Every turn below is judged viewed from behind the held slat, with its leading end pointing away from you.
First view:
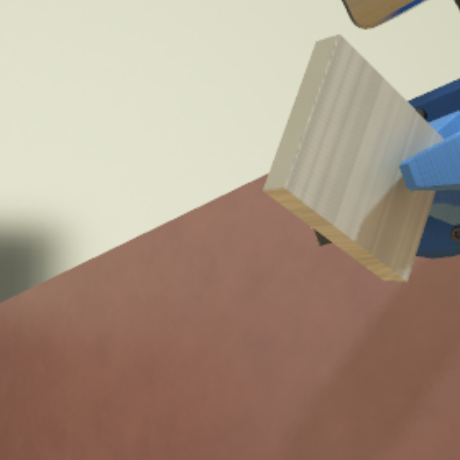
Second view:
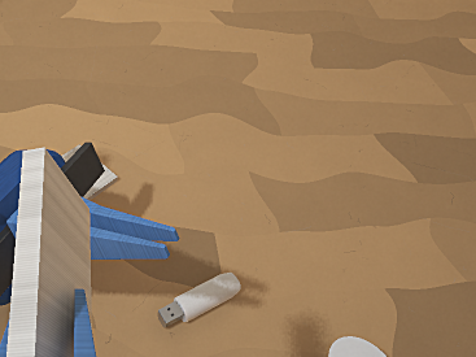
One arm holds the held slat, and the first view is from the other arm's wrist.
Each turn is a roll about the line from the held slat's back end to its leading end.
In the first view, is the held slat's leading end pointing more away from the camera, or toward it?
Toward
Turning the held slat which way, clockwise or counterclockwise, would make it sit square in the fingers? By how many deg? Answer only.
Clockwise, 18 deg
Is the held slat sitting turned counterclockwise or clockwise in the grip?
Counterclockwise
